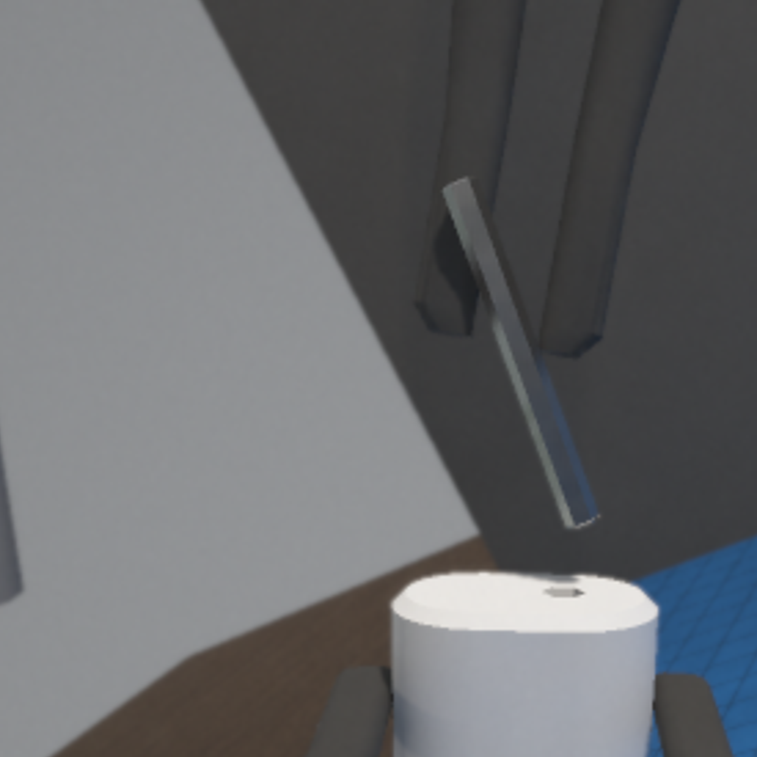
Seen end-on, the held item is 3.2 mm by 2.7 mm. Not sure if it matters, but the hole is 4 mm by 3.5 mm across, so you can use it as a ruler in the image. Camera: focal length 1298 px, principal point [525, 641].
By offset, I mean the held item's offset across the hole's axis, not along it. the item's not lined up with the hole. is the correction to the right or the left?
to the left
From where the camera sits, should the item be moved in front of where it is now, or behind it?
in front
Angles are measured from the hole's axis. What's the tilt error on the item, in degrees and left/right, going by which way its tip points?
22° right
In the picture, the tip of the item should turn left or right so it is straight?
left
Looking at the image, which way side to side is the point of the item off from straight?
Right
